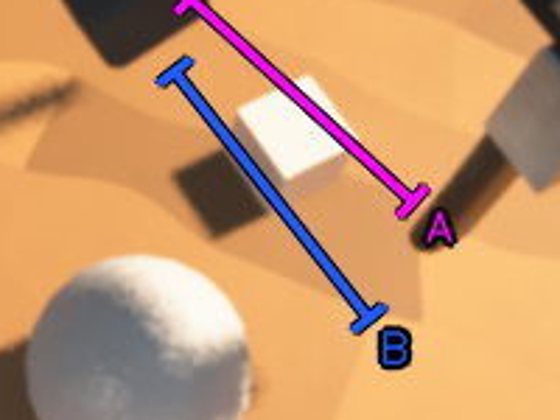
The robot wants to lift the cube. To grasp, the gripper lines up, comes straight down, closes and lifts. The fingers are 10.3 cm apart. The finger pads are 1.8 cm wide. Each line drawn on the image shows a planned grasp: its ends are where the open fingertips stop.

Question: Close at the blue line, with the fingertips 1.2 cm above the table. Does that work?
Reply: Yes.
